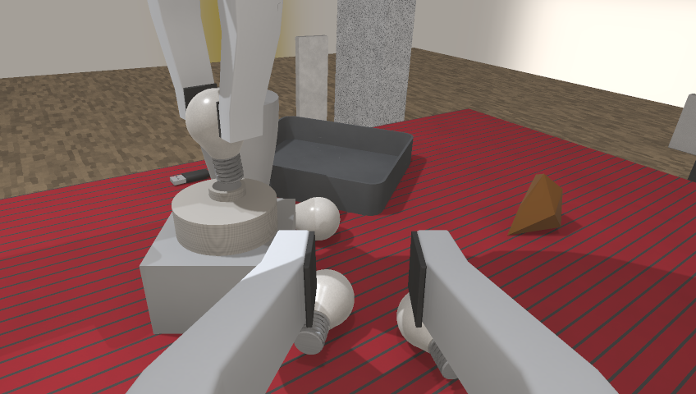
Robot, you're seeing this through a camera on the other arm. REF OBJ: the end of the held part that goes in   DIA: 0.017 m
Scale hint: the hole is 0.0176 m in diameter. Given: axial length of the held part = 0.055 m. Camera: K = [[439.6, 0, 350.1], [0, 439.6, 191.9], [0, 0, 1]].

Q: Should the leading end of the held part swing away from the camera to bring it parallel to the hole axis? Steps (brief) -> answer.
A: If it were straight, the held part would be seen about 65° from end-on
It's seen about 62° from end-on
Its top leans 65 - 62 = 3° toward the camera, so its leading end points away from the camera
=> No
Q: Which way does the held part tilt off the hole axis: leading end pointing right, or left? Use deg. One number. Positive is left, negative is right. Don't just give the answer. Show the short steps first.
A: Leading end at (230, 177)
50 mm back along its center line: (213, 99)
If it were straight, that would be at (223, 97)
The difference has a component of 9.8 px left
At about 1.86 px/mm, that's 9.8 / 1.86 = 5.3 mm
Its top leans asin(5.3 / 50) = 6° that way, so its leading end points right
=> -6
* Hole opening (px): (227, 185)
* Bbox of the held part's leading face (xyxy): [217, 171, 243, 183]
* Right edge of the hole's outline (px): (241, 183)
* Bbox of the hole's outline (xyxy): [212, 179, 241, 191]
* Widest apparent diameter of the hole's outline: 29 px
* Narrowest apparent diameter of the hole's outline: 12 px
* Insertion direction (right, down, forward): [-0.04, 0.89, 0.45]
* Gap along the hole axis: 4.9 mm
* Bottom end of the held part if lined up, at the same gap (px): (226, 177)
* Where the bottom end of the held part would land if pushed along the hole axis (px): (231, 184)
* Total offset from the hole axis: 2.5 mm
